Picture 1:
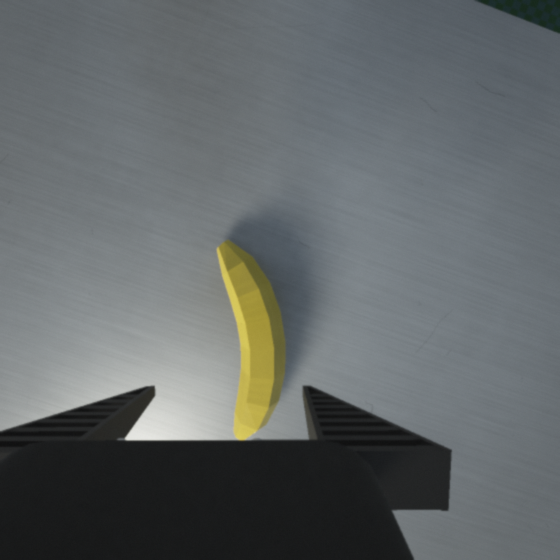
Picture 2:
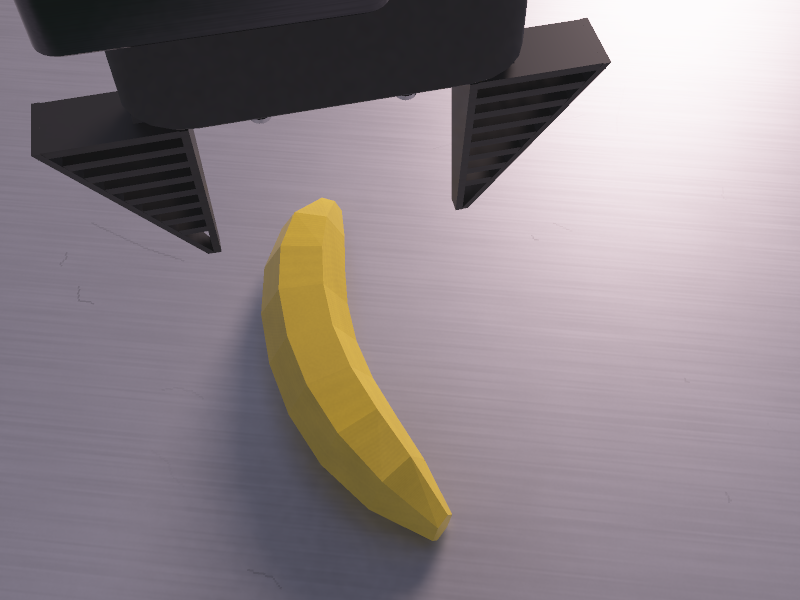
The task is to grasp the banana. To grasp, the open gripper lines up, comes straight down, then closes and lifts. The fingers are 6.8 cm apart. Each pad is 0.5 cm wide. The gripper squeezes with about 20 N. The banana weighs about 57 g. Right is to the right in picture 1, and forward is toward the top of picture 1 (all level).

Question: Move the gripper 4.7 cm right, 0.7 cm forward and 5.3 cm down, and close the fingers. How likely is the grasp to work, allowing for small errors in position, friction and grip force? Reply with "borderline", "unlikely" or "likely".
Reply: unlikely

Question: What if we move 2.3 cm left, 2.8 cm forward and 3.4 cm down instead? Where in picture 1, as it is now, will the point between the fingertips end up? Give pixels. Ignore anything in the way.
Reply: (198, 315)
